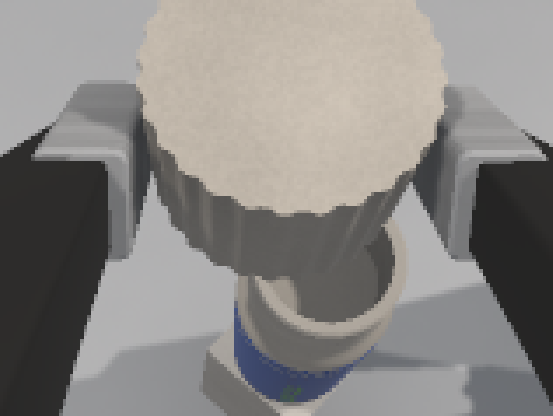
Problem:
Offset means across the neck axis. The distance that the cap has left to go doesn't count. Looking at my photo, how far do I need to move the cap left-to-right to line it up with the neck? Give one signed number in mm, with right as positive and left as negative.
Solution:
+13 mm

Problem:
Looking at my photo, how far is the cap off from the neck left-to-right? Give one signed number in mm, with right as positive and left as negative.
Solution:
-13 mm

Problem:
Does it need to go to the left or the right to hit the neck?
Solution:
right
